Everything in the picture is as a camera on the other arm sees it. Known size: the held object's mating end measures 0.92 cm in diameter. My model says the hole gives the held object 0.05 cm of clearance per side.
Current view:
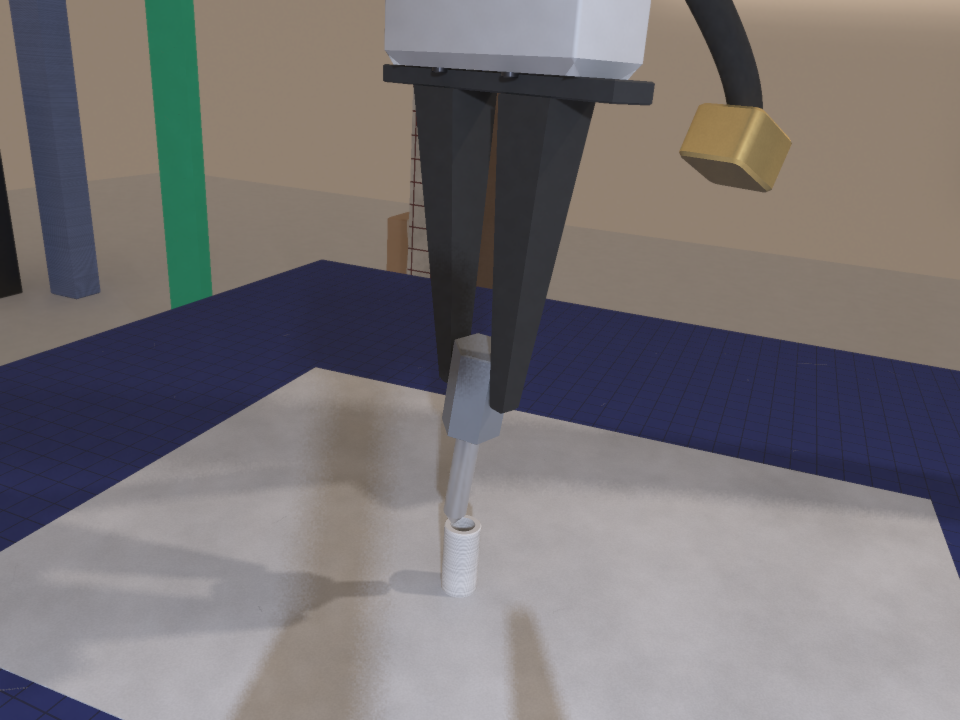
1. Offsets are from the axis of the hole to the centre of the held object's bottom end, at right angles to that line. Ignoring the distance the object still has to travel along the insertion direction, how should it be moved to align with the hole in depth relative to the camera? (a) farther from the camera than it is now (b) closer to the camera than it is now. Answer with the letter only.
a

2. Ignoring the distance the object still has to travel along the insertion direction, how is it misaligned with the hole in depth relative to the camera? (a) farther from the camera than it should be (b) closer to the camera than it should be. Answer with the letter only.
b

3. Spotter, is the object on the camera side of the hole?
Yes

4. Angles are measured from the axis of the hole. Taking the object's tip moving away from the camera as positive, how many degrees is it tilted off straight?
7°

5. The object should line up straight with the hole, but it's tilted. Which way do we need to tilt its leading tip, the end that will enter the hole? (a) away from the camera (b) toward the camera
b

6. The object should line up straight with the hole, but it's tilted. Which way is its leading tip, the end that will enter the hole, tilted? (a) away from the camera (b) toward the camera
a

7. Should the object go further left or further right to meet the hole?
right

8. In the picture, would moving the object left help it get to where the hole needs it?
No

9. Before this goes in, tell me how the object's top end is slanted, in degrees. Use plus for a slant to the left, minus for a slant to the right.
-6°

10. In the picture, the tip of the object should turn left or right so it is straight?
right

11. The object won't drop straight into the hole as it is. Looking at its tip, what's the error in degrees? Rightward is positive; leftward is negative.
-6°
